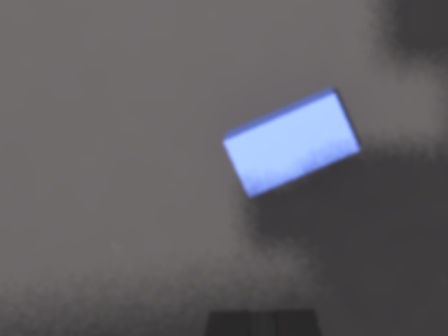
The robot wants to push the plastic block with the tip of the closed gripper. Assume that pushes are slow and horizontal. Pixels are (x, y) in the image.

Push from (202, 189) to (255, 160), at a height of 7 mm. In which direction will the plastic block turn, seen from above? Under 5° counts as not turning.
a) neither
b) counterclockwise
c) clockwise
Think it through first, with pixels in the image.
In the image, it goes mostly right.
The center of mass is at (290, 141).
The push's line passes through the center of mass.
Pushing right, through the center of mass, slides it with almost no turn.
Answer: a
